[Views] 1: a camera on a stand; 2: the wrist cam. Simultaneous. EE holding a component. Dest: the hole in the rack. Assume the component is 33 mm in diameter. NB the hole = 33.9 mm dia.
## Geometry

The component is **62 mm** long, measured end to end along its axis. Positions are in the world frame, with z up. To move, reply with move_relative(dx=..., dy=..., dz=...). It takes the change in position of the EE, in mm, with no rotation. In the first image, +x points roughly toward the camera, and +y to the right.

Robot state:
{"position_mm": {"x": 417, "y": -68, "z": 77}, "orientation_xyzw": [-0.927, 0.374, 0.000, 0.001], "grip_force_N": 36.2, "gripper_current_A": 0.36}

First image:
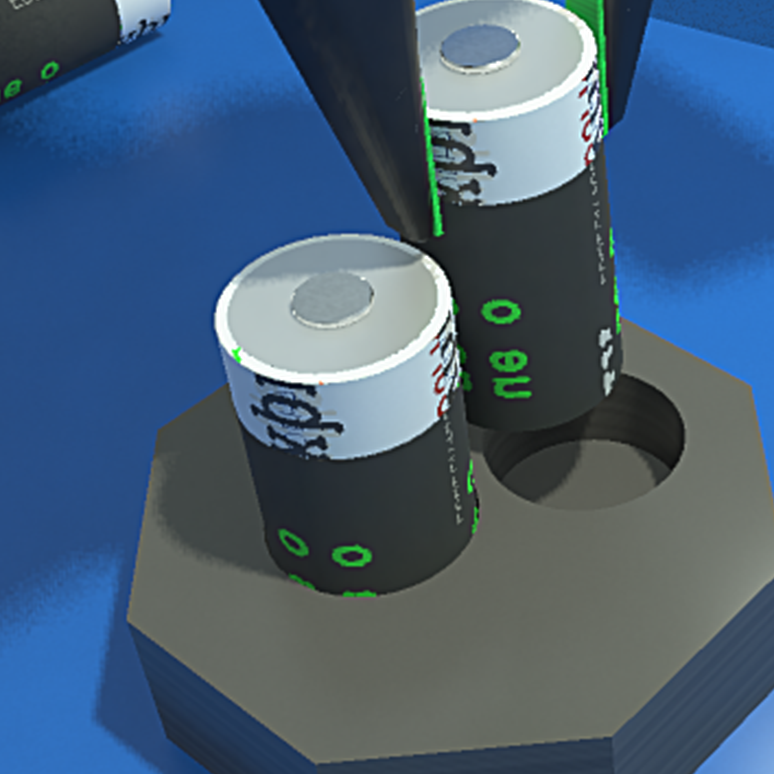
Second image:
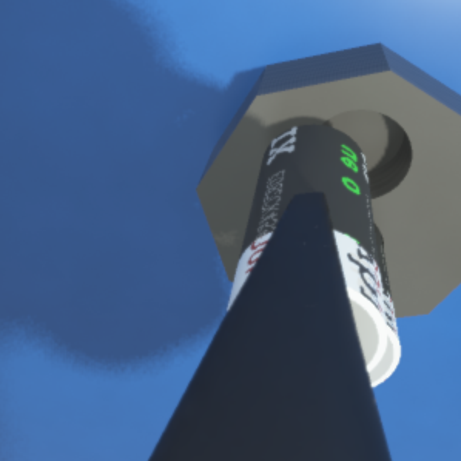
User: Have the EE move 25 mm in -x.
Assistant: move_relative(dx=-25, dy=0, dz=0)
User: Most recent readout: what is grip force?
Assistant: 36.2 N
